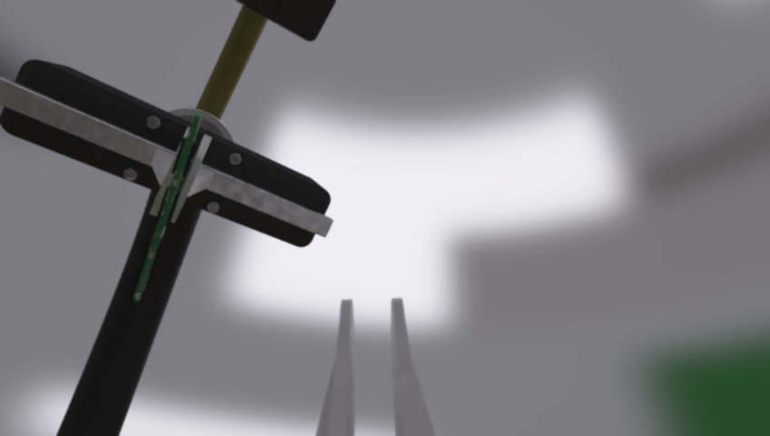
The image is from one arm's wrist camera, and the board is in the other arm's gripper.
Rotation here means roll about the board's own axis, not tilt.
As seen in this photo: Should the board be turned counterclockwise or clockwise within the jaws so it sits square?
clockwise

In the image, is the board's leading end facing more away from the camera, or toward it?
toward

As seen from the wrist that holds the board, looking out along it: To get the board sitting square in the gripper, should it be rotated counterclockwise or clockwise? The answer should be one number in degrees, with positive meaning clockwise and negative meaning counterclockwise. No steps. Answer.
-5
